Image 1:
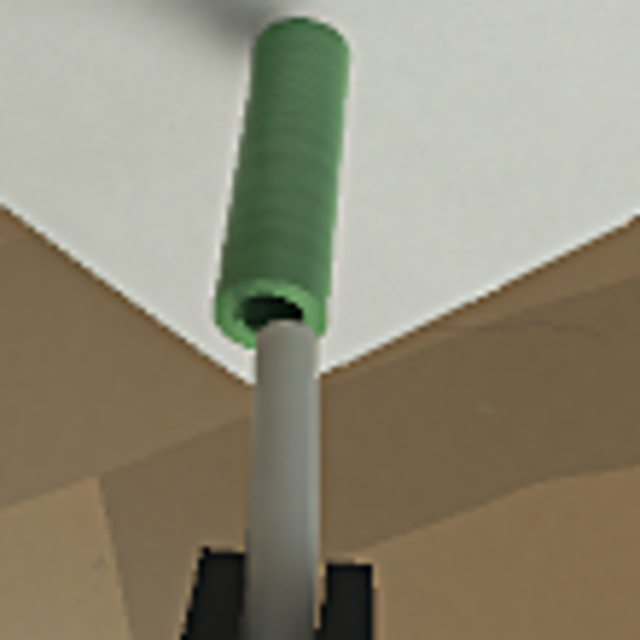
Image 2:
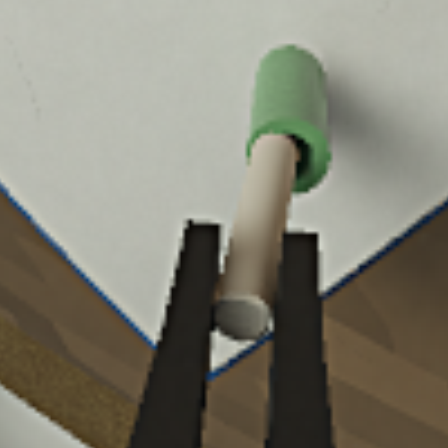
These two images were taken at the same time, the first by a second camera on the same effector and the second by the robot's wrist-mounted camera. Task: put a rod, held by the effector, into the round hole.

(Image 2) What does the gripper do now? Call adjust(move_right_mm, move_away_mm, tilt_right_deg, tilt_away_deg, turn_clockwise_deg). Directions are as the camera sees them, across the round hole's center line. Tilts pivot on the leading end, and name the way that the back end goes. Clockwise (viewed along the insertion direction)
adjust(1.8, 1.1, 3, -5, 0)
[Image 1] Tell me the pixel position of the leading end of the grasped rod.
(287, 338)
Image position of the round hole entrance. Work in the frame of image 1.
(269, 317)
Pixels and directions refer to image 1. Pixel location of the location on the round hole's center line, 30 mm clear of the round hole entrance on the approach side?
(238, 588)
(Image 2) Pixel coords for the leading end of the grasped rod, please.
(274, 152)
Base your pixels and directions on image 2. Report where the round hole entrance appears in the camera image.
(288, 157)
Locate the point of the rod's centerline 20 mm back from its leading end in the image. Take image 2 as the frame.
(260, 223)
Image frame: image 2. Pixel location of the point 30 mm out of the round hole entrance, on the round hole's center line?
(286, 249)
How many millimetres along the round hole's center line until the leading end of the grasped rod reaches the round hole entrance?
1 mm
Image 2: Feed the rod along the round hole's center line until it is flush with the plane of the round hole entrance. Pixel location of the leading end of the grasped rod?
(274, 148)
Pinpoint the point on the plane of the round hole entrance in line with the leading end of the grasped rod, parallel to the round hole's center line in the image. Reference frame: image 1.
(288, 326)
